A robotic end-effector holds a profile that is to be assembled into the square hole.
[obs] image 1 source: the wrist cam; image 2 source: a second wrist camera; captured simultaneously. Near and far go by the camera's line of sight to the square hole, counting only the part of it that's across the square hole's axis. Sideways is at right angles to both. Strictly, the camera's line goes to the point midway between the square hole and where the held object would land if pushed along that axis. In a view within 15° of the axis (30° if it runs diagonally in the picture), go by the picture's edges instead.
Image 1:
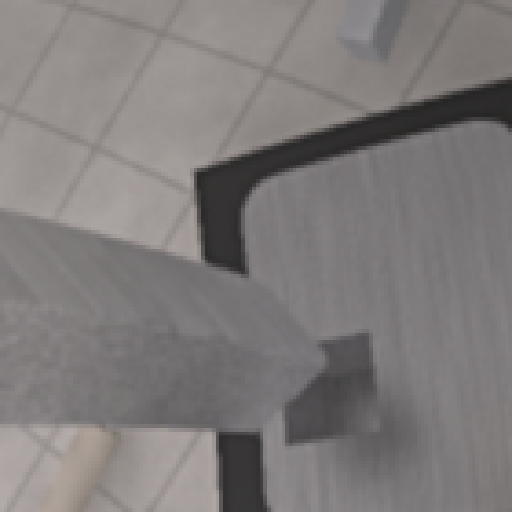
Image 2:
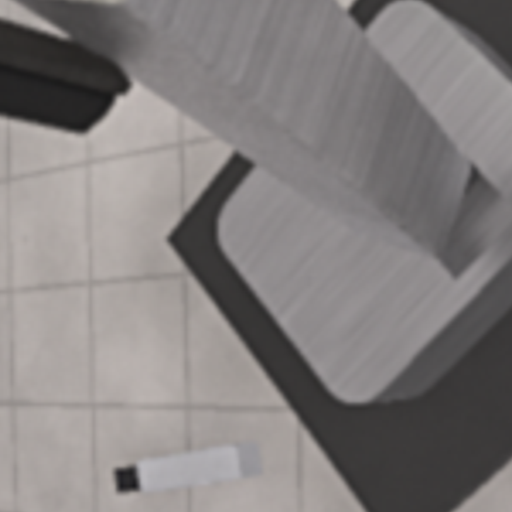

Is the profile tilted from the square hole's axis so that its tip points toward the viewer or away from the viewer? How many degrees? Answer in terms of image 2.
6° away
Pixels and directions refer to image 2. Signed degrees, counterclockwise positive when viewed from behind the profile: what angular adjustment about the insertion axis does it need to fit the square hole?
-30
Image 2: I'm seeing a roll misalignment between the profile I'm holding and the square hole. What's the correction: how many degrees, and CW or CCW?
30° CW
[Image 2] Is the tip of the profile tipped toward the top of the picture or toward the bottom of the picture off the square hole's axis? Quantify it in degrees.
12° down
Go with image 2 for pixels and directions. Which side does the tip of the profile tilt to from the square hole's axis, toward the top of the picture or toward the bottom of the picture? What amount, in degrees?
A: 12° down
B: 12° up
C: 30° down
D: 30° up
A
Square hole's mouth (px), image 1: (328, 388)
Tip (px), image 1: (257, 356)
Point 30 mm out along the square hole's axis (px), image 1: (256, 340)
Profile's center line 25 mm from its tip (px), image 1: (189, 344)
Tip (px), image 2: (409, 197)
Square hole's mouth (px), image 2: (457, 214)
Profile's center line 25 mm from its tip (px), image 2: (364, 154)
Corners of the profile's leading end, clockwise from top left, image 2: (380, 138), (473, 162), (439, 260), (347, 232)
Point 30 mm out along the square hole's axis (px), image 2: (392, 197)
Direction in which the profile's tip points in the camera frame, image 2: [0.52, 0.12, 0.84]
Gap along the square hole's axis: 27.4 mm
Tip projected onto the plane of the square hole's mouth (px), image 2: (467, 213)
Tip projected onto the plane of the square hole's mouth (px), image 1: (322, 398)
